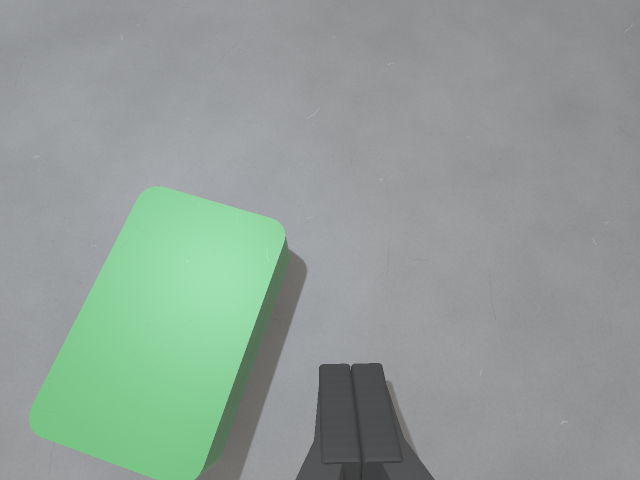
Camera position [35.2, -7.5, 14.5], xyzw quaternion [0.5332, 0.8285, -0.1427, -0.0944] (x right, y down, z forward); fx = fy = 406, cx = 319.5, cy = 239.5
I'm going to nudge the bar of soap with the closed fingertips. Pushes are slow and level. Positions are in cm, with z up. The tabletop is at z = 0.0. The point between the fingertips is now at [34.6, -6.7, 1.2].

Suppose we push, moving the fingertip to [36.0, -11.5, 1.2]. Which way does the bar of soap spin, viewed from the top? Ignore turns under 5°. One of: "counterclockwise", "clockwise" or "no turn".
clockwise
